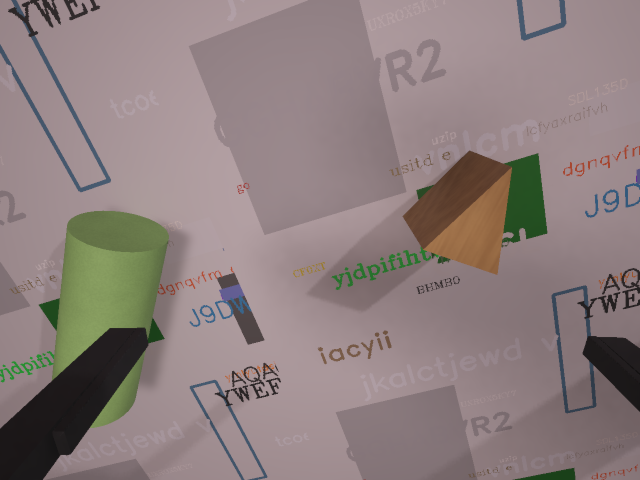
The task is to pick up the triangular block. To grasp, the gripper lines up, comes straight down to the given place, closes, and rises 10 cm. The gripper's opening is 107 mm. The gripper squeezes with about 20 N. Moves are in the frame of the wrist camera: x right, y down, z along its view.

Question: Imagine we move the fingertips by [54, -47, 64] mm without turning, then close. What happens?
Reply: It's held firmly, and lifts cleanly.

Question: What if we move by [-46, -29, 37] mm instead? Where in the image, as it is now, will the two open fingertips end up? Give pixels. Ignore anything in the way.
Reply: [64, 223] and [375, 228]

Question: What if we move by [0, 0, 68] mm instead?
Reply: [221, 295] and [470, 299]

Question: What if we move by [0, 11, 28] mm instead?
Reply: [188, 347] and [521, 353]
